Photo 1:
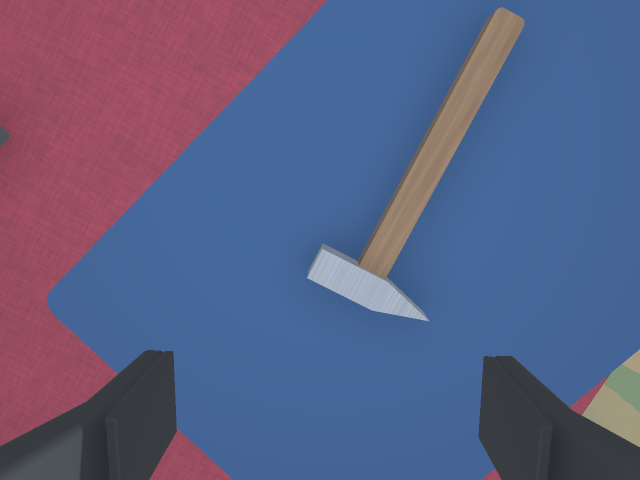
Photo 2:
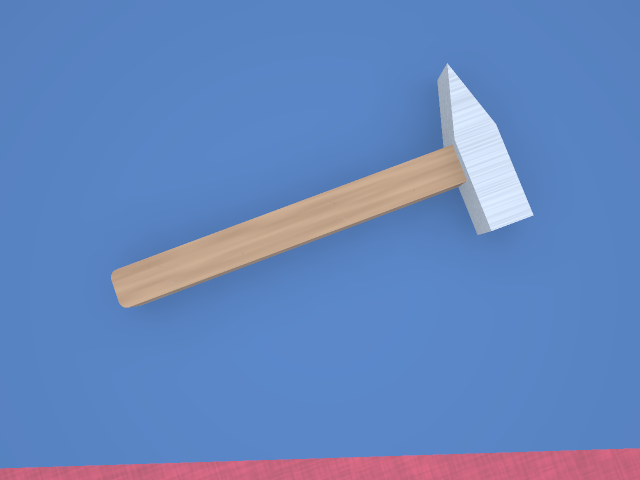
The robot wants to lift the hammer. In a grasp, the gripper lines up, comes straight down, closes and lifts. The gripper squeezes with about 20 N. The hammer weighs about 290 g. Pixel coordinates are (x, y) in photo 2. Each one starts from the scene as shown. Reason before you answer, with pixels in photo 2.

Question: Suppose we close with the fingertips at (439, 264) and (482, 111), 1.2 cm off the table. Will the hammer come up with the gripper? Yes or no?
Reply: Way in: a finger hits the hammer at (477, 101).
Answer: No

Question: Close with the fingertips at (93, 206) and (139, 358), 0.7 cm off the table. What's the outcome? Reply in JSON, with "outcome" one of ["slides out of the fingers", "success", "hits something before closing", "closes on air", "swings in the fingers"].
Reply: Way in: clear.
The fingers overlap it by 1.0 cm from their tips.
Width at the pads: 1.9 cm
Once gripped, the pads press on it head-on.
Weight: about 290 g
Center of mass: (455, 171), 17.8 cm horizontally from the middle of where it's gripped
That's more twist than the pads can resist.
Answer: {"outcome": "swings in the fingers"}

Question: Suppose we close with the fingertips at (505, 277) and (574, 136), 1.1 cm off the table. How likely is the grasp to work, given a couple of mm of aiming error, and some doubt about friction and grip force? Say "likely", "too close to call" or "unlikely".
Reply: Way in: clear.
The fingers overlap it by 1.1 cm from their tips.
They meet a corner or a slope.
That's too steep for friction to hold.
Answer: unlikely

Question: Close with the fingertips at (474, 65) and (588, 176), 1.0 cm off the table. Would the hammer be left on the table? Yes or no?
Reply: Way in: clear.
Between the pads: nothing. They close 0.5 cm to the side of it.
Answer: Yes

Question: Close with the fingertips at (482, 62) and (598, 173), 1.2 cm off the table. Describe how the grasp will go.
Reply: Way in: clear.
Between the pads: nothing. They close 0.8 cm to the side of it.
Answer: The fingers miss it, and close on air.

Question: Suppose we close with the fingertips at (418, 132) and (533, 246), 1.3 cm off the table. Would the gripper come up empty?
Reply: Way in: clear.
The fingers overlap it by 0.9 cm from their tips.
Width at the pads: 5.9 cm
Once gripped, the pads press on it about 10° from head-on.
Weight: about 290 g
Center of mass: (455, 171), 1.2 cm horizontally from the middle of where it's gripped
The pads can hold that.
Answer: No.
